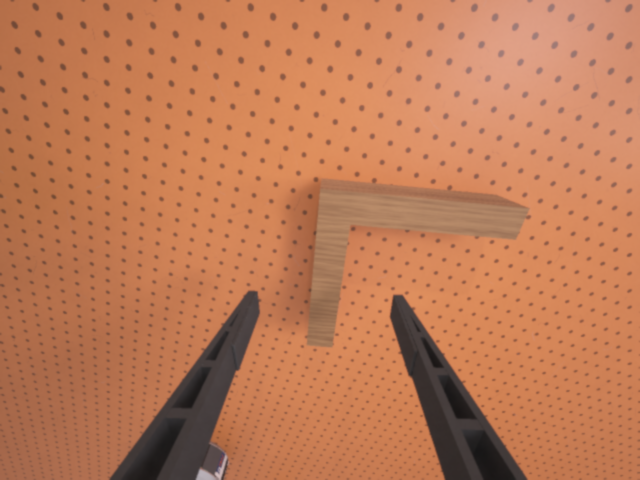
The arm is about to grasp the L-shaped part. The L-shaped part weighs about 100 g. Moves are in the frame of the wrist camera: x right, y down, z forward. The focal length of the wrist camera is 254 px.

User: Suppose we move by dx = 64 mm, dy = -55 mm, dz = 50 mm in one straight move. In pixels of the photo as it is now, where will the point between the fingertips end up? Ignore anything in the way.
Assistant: (407, 215)

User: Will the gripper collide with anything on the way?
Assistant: Yes

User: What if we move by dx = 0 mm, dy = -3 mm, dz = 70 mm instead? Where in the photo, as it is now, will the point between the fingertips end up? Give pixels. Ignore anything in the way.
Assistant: (323, 279)
